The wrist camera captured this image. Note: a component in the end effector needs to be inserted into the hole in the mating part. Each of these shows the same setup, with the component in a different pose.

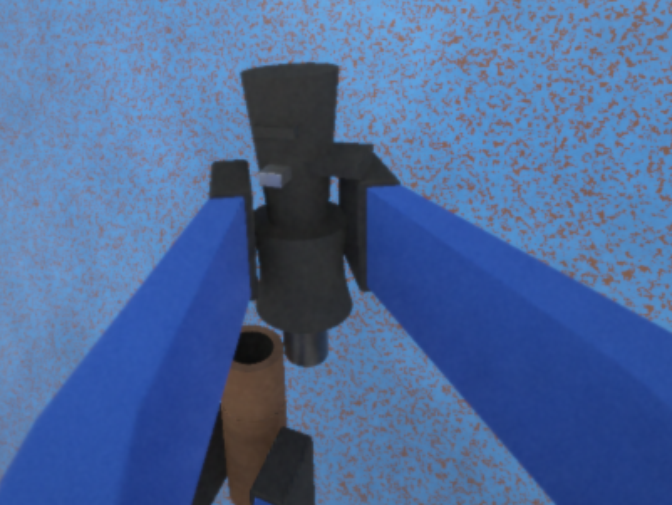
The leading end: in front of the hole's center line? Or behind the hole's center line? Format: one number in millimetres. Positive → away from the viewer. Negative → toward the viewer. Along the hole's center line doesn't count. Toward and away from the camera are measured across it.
-7.3

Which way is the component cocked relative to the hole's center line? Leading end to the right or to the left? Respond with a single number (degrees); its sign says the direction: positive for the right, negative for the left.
1

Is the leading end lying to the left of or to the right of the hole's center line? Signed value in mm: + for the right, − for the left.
15.1

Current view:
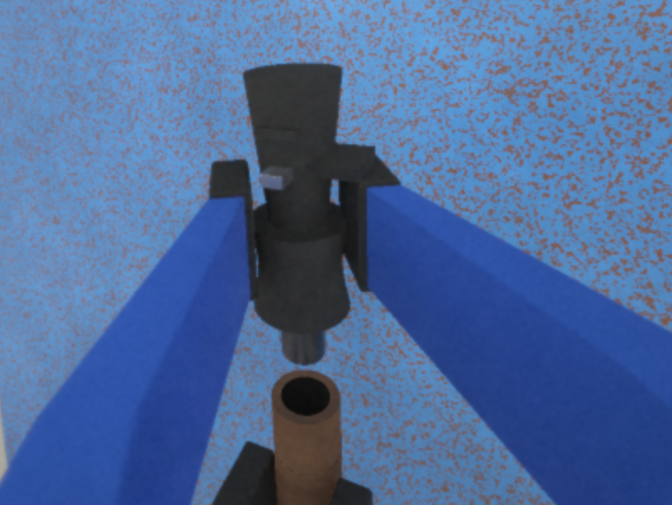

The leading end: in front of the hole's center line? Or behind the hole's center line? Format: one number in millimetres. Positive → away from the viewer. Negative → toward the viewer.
0.0

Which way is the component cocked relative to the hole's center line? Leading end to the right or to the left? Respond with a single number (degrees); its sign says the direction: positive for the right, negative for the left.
0

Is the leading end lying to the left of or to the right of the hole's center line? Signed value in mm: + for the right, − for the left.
0.0

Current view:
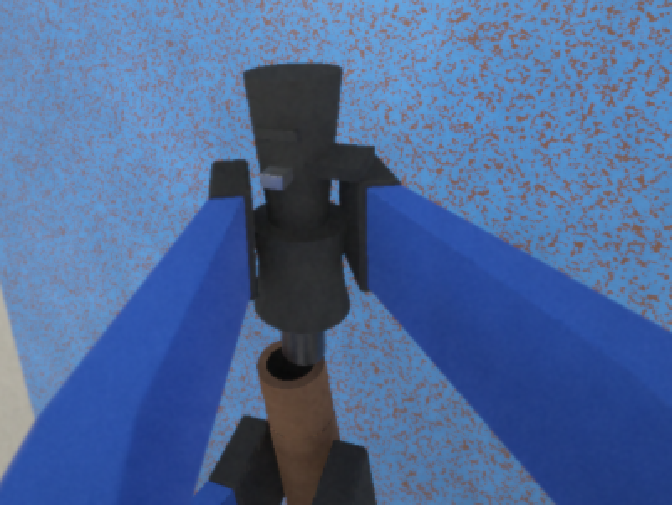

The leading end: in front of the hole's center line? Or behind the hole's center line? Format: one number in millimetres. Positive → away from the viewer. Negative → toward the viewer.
-2.1

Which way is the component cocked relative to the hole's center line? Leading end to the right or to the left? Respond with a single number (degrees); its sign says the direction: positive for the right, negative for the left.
-8

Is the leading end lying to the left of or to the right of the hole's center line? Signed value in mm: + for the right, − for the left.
4.0

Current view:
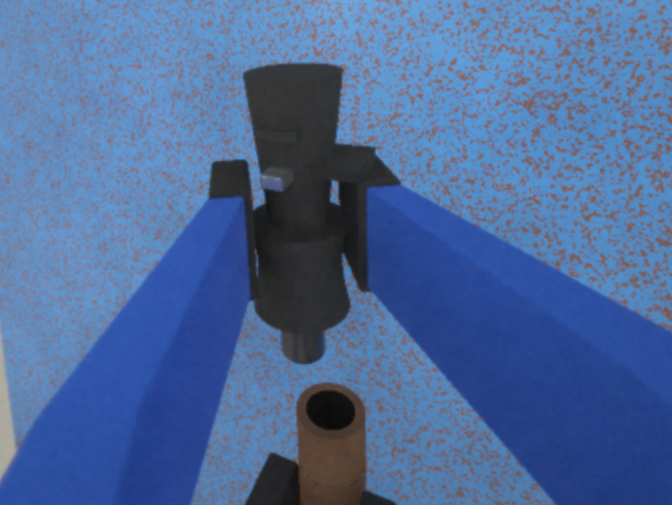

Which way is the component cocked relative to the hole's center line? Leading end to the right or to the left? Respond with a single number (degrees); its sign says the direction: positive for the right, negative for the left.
0

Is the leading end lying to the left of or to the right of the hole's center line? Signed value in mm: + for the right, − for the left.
-6.7

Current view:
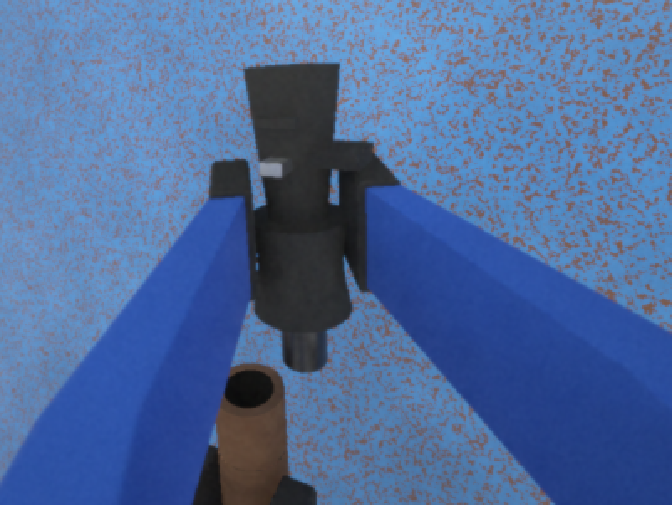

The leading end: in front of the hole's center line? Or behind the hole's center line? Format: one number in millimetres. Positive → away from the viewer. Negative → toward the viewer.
-1.0

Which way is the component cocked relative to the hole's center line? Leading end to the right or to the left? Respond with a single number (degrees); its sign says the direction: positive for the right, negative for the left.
0

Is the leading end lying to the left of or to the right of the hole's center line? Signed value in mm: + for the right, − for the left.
14.8

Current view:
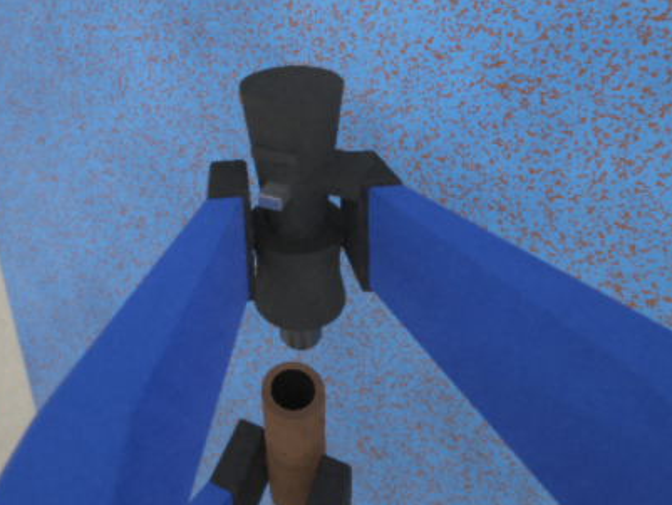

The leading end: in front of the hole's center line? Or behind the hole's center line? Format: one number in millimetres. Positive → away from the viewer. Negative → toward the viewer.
0.3

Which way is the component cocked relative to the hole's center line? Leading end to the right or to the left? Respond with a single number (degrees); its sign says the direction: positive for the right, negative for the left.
0

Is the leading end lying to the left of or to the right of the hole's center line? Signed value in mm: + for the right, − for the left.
2.9

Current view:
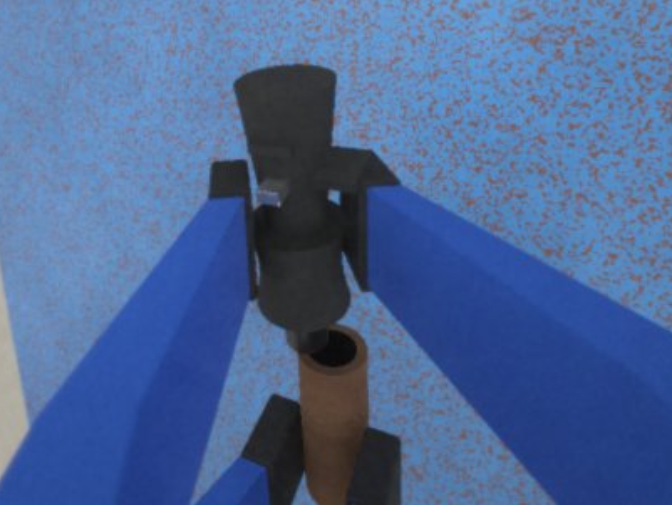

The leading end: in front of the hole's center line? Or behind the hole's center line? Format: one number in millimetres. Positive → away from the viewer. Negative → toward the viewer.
2.6

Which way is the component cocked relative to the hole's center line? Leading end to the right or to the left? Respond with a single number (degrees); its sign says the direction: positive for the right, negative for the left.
1

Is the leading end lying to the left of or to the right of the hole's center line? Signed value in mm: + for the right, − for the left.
-6.5

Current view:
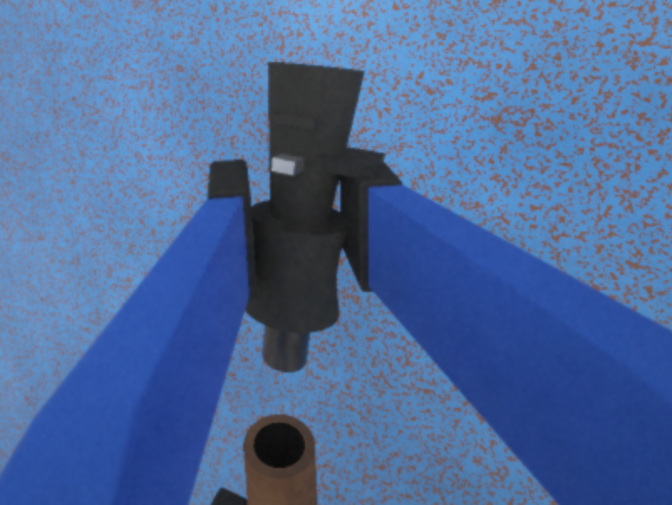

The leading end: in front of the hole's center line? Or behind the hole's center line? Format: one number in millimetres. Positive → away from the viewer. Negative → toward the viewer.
3.4

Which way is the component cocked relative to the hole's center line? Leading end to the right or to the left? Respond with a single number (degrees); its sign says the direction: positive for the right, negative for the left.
-9

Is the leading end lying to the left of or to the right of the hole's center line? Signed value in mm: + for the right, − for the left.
2.5
